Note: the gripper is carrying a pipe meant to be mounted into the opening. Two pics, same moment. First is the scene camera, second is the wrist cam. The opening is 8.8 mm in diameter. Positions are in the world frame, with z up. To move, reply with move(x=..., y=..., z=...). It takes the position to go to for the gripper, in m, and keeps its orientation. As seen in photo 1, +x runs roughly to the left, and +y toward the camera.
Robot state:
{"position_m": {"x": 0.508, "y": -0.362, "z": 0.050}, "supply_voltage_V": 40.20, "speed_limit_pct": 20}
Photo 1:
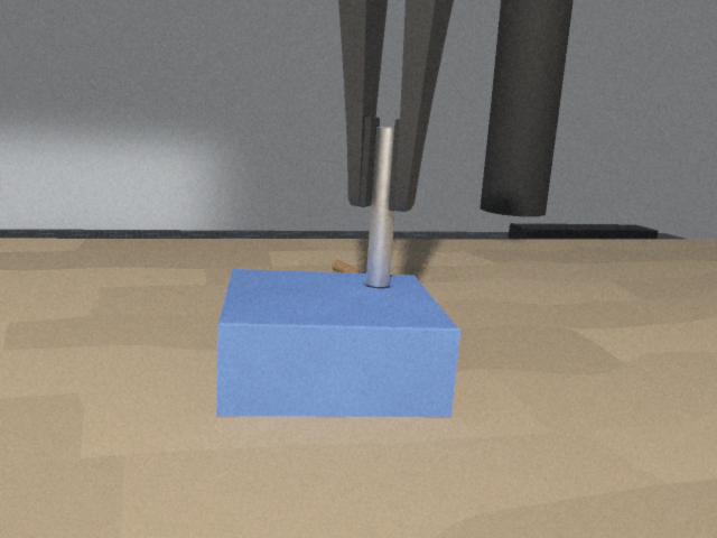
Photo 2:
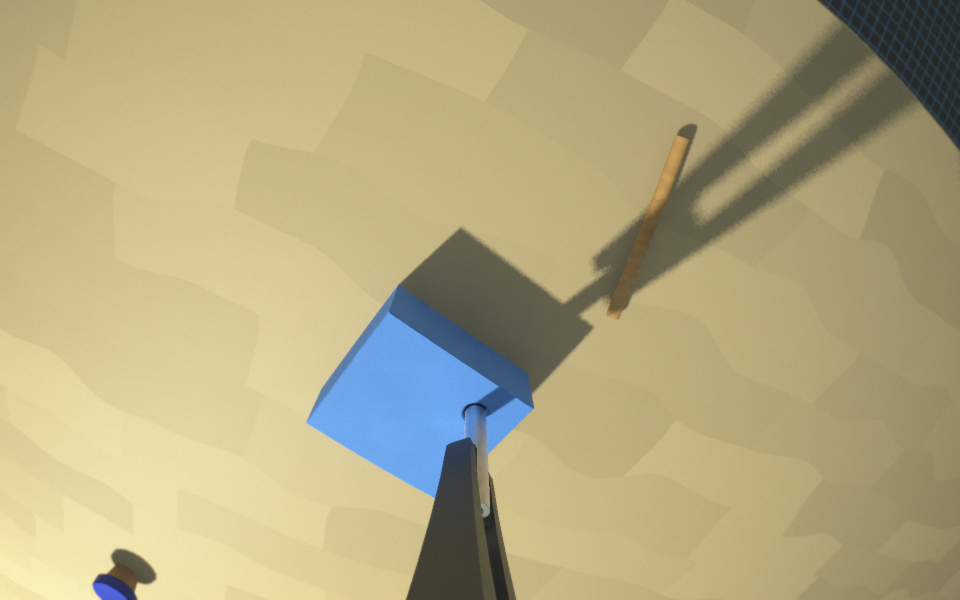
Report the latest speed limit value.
20%
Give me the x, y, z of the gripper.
{"x": 0.508, "y": -0.362, "z": 0.050}
